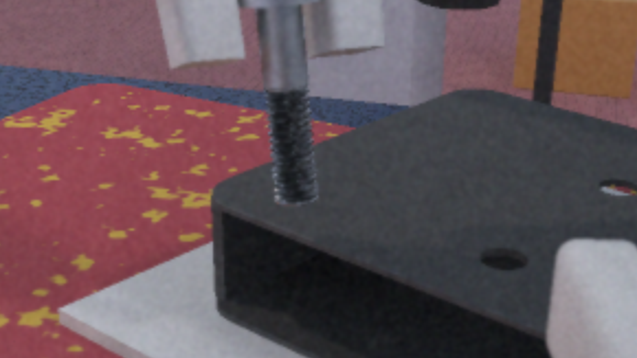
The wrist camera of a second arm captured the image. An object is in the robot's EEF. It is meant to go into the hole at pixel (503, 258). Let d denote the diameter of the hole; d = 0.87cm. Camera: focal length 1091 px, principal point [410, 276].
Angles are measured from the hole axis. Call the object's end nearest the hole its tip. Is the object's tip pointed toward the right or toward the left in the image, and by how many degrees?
Toward the right, 6°
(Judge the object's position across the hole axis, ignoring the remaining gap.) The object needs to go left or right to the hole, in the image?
Right
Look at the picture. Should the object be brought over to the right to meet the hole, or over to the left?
right
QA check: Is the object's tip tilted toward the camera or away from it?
The tip is tilted 7° toward the camera.
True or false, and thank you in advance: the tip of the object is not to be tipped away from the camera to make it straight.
False
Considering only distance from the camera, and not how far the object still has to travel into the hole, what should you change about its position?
Move it closer to the camera
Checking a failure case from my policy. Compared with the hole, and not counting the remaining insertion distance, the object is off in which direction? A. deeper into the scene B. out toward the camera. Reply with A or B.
A
